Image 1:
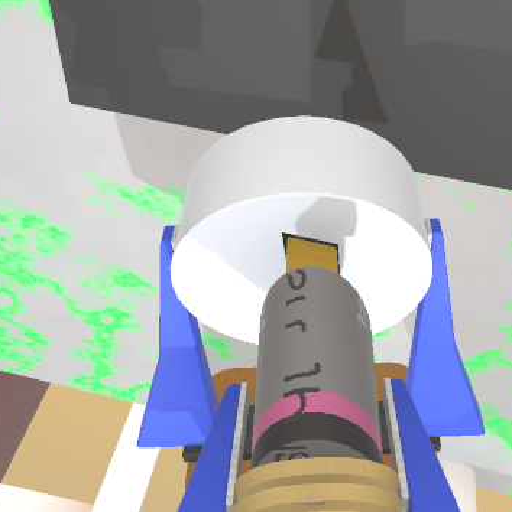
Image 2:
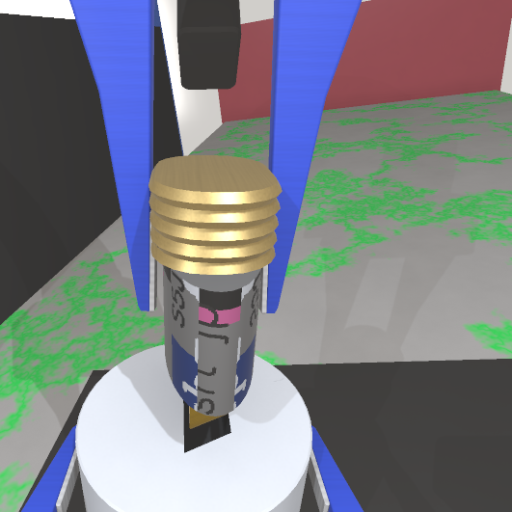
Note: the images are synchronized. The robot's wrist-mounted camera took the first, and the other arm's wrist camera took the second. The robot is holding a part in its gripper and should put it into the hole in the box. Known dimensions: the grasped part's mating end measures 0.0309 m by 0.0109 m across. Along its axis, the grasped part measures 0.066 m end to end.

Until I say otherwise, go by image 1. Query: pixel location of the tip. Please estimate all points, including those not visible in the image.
(315, 274)
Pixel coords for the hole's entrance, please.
(314, 273)
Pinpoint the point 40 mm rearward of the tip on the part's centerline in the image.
(318, 449)
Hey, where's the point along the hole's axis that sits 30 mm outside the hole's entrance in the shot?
(315, 393)
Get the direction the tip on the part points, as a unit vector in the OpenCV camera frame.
[-0.04, -0.65, 0.76]
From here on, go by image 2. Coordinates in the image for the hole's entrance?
(205, 402)
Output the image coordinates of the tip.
(206, 388)
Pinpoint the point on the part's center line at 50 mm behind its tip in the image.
(211, 233)
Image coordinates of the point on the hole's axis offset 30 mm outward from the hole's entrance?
(207, 316)
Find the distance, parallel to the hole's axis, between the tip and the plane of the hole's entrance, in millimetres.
2.3 mm
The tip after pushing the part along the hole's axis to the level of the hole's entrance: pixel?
(206, 394)
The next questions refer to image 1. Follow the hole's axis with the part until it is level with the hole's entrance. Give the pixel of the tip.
(315, 266)
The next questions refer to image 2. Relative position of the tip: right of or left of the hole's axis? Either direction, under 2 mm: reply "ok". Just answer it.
ok
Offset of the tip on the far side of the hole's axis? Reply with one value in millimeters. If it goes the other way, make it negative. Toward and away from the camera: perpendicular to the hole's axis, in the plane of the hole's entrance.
3.1
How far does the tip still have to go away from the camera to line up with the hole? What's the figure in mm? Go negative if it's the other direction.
-3.1
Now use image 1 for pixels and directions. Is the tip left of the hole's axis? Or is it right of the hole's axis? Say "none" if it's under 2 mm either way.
none
